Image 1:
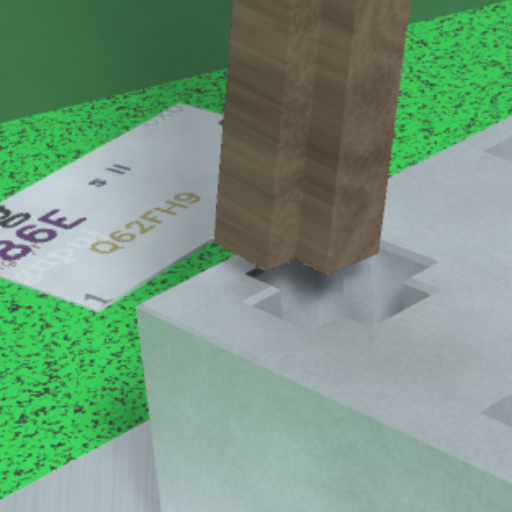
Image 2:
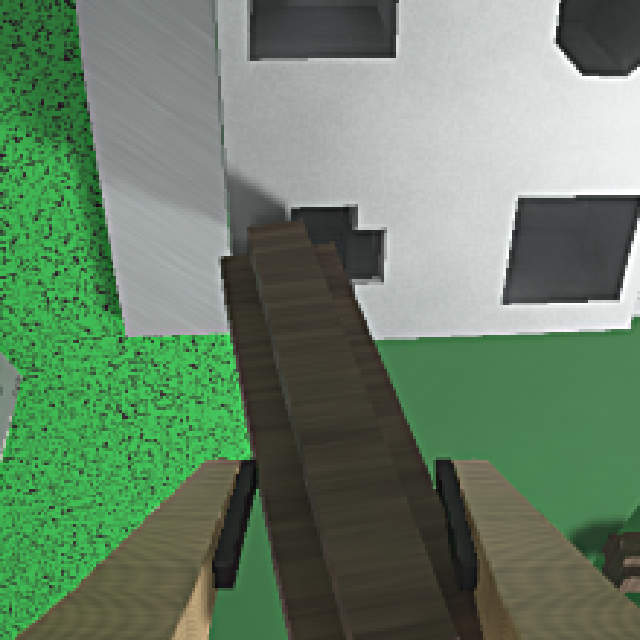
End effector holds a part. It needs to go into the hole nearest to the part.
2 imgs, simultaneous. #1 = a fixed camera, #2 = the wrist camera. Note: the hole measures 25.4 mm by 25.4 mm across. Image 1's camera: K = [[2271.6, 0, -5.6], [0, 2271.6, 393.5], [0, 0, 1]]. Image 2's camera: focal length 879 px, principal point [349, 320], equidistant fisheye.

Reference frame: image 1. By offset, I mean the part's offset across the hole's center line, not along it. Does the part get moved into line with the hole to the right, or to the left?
right
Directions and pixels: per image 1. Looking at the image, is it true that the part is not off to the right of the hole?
Yes
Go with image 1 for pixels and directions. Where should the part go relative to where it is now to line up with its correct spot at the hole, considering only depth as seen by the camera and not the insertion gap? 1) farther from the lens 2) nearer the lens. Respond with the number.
2
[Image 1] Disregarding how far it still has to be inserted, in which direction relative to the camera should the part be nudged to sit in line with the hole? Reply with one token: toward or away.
toward
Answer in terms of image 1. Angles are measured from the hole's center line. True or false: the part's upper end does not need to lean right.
true
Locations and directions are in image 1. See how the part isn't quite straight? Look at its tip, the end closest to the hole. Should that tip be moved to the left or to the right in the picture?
Right
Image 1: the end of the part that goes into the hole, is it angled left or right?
left
